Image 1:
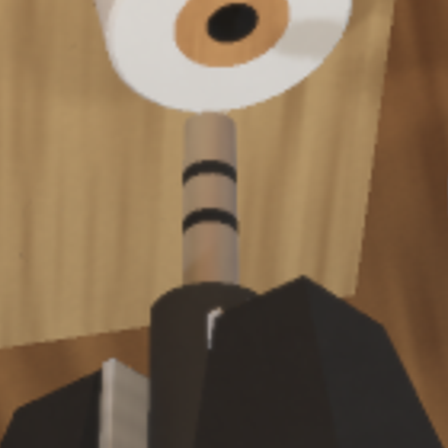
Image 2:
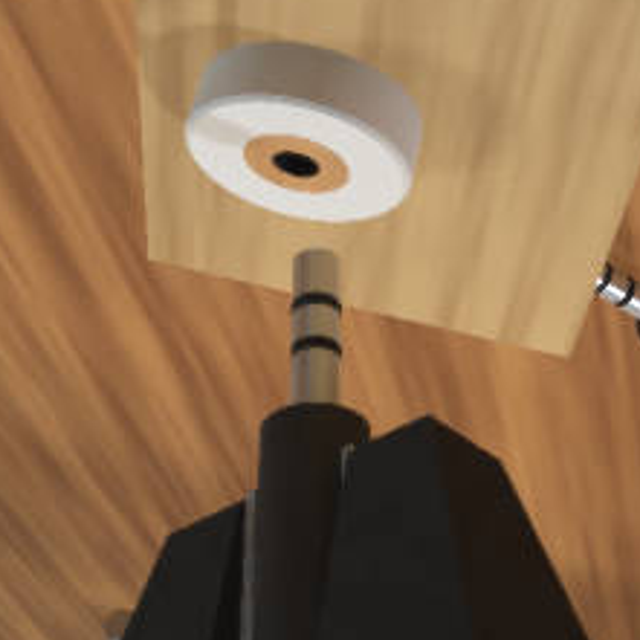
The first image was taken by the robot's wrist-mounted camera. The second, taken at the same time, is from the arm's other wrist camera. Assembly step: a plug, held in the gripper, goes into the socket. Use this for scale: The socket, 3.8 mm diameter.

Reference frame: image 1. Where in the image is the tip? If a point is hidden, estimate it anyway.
(209, 120)

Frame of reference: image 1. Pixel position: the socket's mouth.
(232, 22)

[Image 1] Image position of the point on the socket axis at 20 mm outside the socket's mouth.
(308, 246)

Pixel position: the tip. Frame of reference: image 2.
(316, 256)

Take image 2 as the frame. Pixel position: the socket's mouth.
(296, 164)

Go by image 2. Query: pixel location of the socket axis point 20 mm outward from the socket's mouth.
(229, 415)

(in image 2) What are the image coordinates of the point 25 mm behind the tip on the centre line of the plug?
(314, 594)

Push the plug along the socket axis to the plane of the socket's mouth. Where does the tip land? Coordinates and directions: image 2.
(339, 165)

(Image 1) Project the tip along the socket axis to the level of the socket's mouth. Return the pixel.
(185, 41)

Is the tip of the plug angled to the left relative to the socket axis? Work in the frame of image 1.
no

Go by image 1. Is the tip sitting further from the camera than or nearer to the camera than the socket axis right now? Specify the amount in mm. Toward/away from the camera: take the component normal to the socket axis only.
further, 0.3 mm

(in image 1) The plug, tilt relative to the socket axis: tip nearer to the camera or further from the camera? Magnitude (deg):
nearer, 5.9°

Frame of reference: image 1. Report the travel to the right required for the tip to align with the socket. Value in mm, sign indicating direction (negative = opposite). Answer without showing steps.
3.5

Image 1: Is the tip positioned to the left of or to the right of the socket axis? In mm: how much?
left, 3.5 mm
